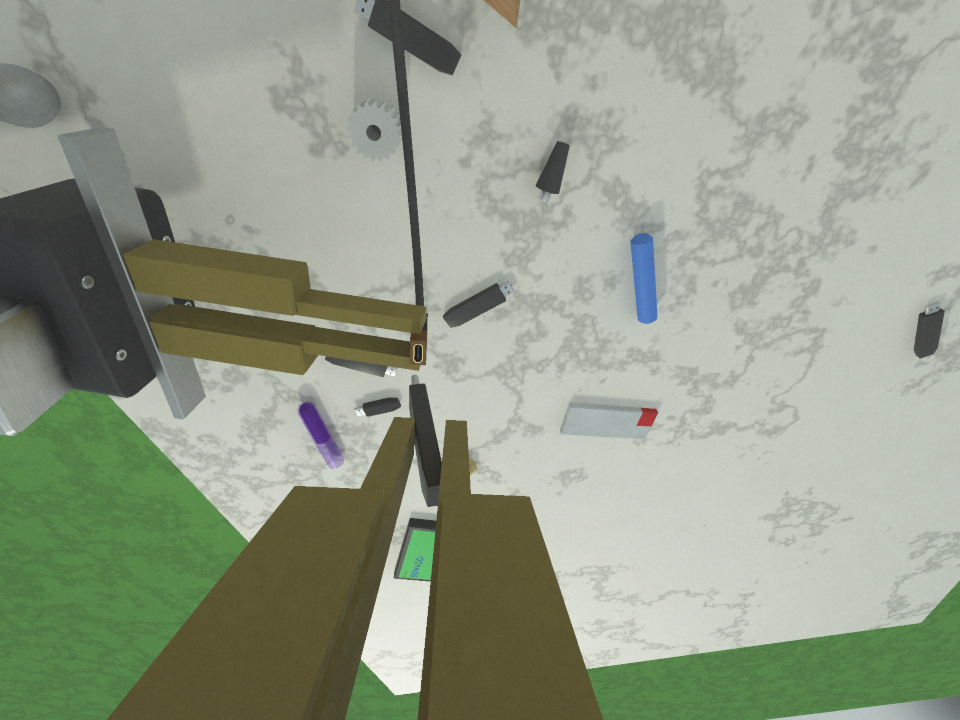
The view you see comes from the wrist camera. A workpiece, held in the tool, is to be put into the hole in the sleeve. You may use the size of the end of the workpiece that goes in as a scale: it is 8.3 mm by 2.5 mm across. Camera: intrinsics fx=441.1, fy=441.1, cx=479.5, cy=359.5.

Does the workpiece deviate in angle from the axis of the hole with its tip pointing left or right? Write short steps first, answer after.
Tip at [414, 383]
30 mm back along its center line: [426, 447]
If it were straight, that would be at [410, 447]
The difference has a component of 15.4 px right
At about 3.37 px/mm, that's 15.4 / 3.37 = 4.6 mm
Its rear end leans asin(4.6 / 30) = 9° that way, so its tip points left
Answer: left
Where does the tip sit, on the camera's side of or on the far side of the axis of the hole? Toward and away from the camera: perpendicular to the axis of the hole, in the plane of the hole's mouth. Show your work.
Tip at [414, 383], hole at [418, 353]
Gap along the axis ≈ 27.4 mm
Pushed straight in, it lands at [417, 339]
Its miss has a component of 13.7 px towards the camera
Scale that way ≈ 2.02 px/mm
Offset = 13.7 / 2.02 = 6.8 mm
Answer: camera's side
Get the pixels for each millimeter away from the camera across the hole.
2.0
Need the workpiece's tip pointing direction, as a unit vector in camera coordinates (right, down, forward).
[-0.23, -0.61, 0.76]
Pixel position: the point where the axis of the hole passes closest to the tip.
[415, 397]
